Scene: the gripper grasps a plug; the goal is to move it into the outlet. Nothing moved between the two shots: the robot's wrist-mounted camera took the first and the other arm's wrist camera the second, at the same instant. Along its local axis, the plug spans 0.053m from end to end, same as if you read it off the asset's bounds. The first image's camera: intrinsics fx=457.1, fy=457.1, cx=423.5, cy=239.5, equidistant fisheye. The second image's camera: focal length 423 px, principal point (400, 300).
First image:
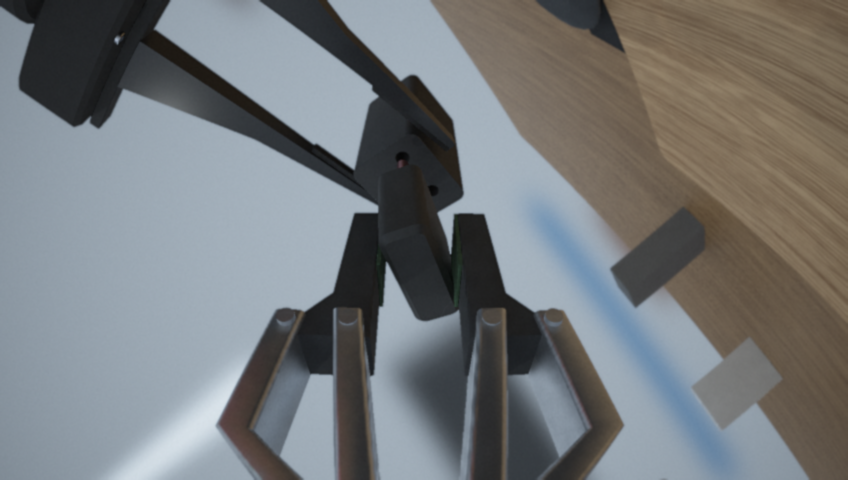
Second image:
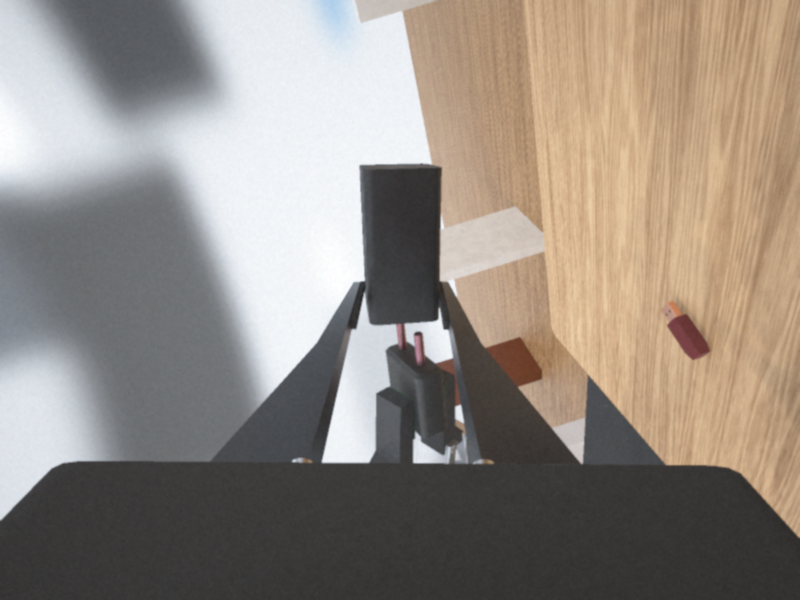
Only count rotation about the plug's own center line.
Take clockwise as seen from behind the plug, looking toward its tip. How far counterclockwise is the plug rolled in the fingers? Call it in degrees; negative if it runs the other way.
19
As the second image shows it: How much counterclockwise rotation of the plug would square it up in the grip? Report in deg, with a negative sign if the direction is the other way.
19
